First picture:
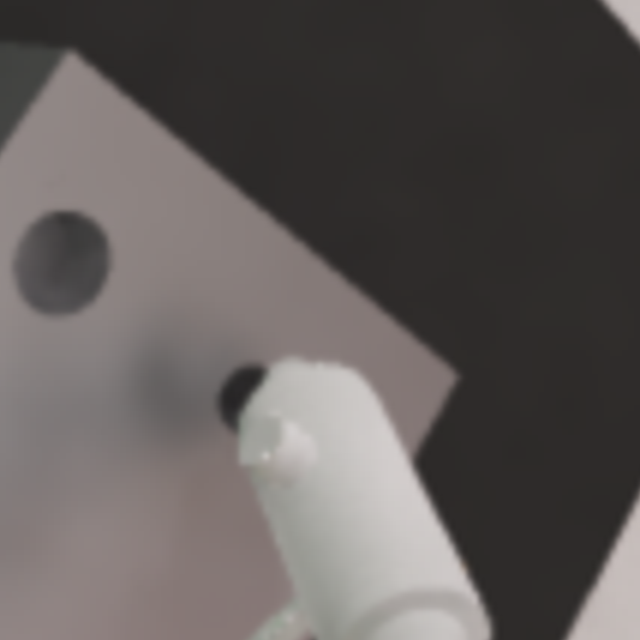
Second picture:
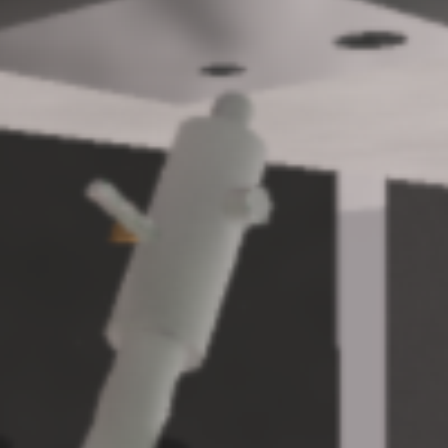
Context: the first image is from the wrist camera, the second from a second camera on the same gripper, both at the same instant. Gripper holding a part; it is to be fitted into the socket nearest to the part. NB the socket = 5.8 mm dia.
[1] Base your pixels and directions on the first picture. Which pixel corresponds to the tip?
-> (288, 380)
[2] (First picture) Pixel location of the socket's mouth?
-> (248, 399)
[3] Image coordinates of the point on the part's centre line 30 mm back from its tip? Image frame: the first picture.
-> (395, 617)
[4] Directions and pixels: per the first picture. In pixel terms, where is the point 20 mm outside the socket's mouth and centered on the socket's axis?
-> (404, 448)
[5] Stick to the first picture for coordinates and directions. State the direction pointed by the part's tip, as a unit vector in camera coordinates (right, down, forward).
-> [-0.41, -0.47, 0.78]
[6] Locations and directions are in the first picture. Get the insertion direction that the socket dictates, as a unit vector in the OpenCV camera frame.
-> [-0.74, -0.12, 0.67]
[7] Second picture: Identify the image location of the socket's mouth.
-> (222, 70)
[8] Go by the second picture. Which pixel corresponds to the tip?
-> (236, 101)
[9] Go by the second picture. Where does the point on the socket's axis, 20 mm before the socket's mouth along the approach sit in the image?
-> (223, 239)
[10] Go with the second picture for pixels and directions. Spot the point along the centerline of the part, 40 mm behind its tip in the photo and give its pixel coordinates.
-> (137, 396)
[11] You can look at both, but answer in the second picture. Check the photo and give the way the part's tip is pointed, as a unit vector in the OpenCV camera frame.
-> [0.31, -0.87, 0.39]
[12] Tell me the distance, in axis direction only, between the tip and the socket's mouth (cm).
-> 0.34 cm
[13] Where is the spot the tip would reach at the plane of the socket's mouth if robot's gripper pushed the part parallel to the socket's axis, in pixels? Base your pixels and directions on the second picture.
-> (236, 73)
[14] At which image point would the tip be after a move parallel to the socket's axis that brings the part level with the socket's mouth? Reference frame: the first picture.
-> (264, 373)
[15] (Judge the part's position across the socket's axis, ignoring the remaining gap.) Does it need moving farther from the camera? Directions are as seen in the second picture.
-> No.
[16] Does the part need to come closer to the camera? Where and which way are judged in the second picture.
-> Yes.
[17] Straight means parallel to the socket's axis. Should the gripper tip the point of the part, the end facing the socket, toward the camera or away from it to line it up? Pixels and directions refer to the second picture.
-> Toward the camera
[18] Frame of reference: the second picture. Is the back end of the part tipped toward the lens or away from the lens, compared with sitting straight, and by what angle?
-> Toward the lens, 25°
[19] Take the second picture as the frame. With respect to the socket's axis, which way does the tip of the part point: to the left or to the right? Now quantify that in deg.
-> Right, 16°
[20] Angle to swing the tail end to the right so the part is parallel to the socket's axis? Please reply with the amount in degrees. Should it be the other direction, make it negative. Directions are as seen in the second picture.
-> 16
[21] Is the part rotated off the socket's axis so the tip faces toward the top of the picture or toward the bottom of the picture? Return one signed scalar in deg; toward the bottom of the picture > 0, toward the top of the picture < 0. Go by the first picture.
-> -27
